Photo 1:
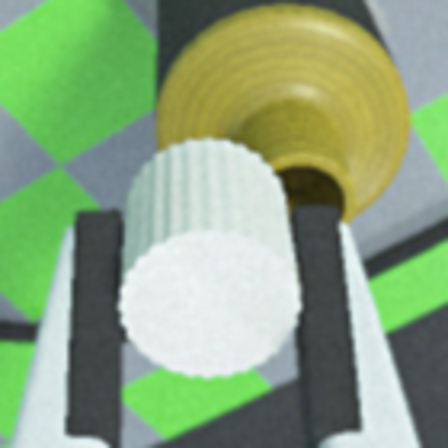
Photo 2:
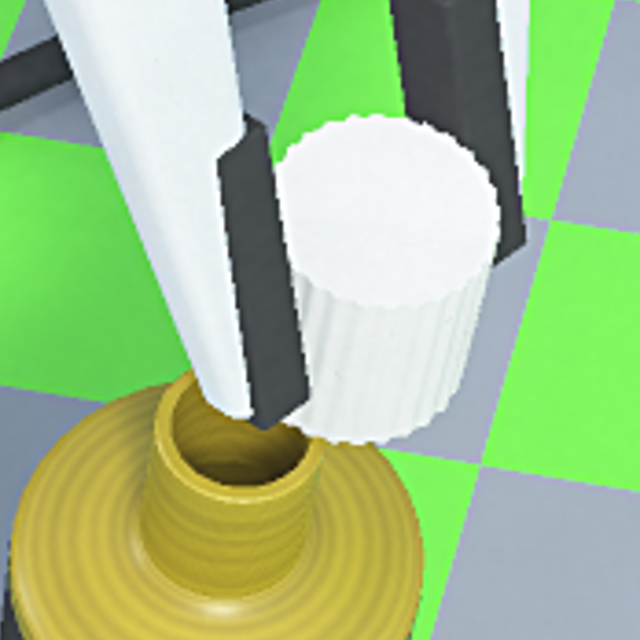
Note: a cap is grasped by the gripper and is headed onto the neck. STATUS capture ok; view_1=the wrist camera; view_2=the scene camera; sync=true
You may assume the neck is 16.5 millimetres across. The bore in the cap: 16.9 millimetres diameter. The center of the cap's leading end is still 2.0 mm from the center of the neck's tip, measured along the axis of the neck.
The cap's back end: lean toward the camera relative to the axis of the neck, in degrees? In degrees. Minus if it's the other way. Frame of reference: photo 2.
0

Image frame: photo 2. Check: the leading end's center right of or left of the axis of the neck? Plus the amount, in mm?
Right, 9 mm

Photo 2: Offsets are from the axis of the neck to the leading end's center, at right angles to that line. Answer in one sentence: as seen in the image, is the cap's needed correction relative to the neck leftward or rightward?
Its needed correction is leftward.

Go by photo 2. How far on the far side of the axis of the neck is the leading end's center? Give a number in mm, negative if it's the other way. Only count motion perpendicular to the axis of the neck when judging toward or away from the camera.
10

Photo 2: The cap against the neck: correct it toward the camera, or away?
toward the camera
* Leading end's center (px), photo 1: (205, 209)
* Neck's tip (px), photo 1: (298, 206)
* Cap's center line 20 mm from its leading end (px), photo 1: (209, 292)
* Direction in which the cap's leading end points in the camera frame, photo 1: [0.03, -0.57, 0.82]
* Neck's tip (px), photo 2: (241, 426)
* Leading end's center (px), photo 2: (352, 347)
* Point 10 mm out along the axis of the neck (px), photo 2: (252, 368)
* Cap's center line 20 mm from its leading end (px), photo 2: (379, 229)
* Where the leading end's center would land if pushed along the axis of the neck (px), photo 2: (350, 359)
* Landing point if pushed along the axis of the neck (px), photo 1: (205, 201)

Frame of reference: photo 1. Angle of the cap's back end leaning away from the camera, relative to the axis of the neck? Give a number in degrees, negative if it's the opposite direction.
-1

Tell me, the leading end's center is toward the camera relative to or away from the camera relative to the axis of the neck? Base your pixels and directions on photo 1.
Toward

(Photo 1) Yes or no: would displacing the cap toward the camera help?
No
